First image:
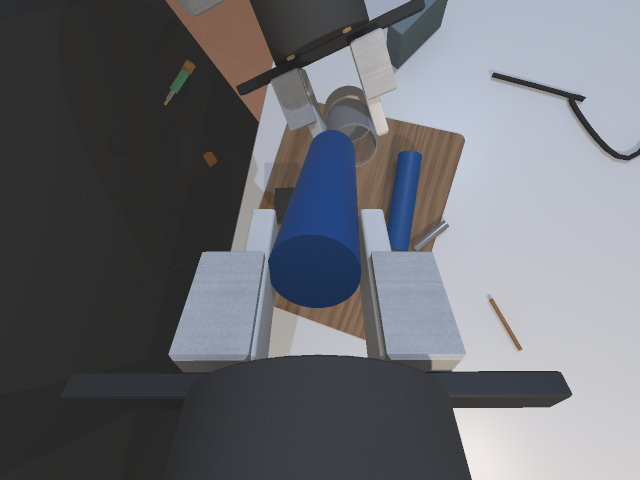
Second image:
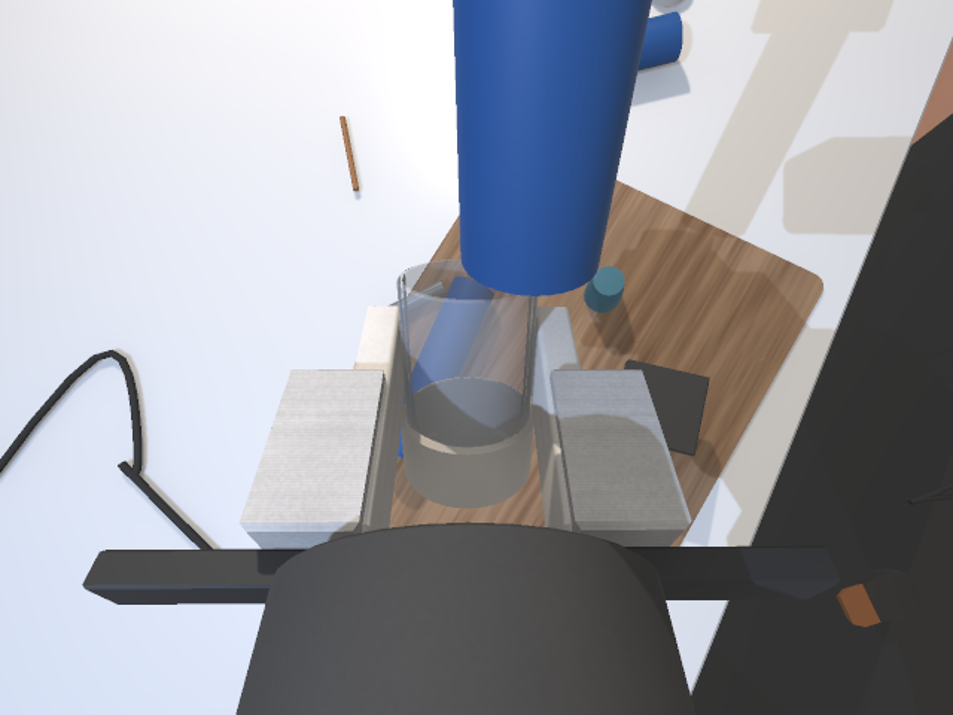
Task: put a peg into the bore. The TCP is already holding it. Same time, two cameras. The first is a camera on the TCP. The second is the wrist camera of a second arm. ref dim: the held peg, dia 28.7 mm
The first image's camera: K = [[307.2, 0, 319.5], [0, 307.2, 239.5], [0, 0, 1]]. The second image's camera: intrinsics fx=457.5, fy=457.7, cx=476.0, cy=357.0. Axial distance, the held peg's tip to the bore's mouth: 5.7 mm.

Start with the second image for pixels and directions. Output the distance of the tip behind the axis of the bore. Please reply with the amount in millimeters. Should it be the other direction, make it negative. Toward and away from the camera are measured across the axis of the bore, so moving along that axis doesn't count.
-3.3
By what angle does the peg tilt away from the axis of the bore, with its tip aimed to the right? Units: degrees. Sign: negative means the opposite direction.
+0.1
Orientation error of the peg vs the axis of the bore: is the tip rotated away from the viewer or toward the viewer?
away
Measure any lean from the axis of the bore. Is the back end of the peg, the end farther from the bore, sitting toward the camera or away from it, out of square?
Toward the camera
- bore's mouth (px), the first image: (352, 147)
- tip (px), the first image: (331, 153)
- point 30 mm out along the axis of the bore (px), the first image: (356, 175)
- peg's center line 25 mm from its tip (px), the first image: (329, 168)
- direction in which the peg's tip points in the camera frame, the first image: [0.08, -0.55, 0.83]
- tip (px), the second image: (529, 257)
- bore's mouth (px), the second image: (468, 277)
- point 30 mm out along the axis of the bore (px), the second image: (468, 126)
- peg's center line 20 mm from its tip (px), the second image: (537, 158)
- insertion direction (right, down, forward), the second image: [-0.01, 0.89, 0.46]
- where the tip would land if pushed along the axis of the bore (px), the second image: (527, 283)
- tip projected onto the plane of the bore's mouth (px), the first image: (331, 148)
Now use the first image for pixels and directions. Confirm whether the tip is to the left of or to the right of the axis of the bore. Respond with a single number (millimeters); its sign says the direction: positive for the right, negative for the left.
-13.5
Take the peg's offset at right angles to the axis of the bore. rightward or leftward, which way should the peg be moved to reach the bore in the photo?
rightward
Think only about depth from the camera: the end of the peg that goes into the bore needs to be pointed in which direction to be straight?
Toward the camera
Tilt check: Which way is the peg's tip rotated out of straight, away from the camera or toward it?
The tip is rotated 14.7° away from the camera.
